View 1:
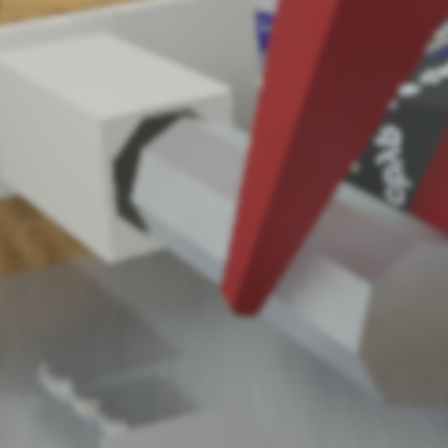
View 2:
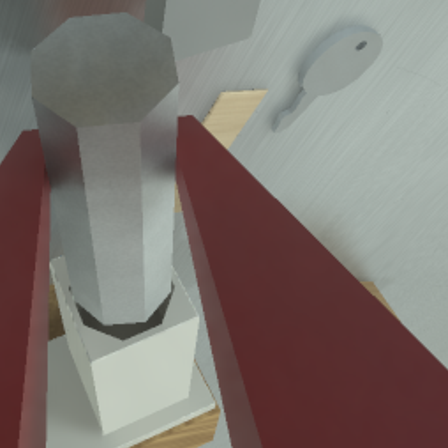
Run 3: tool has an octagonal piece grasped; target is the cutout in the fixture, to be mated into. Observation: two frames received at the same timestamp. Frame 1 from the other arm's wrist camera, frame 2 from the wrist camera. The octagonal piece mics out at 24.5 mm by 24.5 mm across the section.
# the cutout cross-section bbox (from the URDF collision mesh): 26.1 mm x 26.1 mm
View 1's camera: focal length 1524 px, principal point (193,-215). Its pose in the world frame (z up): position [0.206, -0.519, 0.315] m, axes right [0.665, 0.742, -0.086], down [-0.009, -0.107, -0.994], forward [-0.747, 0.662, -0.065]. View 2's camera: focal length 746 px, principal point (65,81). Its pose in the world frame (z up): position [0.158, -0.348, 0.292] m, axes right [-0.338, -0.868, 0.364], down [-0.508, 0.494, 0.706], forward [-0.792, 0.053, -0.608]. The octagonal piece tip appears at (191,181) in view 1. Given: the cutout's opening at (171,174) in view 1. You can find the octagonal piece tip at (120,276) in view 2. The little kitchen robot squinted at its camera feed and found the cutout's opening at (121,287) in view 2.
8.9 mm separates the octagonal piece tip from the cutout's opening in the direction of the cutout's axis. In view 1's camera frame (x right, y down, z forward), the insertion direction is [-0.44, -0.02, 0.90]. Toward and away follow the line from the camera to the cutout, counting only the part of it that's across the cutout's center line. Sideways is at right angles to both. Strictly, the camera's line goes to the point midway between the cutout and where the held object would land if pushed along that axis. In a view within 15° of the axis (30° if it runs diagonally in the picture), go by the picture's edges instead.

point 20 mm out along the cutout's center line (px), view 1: (215,200)
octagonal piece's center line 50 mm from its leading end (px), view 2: (111,170)
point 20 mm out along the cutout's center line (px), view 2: (119,253)
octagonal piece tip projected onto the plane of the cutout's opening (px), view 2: (121,290)
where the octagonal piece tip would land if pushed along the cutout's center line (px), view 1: (173,170)

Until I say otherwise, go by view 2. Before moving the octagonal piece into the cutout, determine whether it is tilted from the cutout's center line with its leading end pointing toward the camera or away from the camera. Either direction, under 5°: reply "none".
none

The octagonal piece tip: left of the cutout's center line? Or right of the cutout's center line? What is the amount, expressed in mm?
left, 0.1 mm
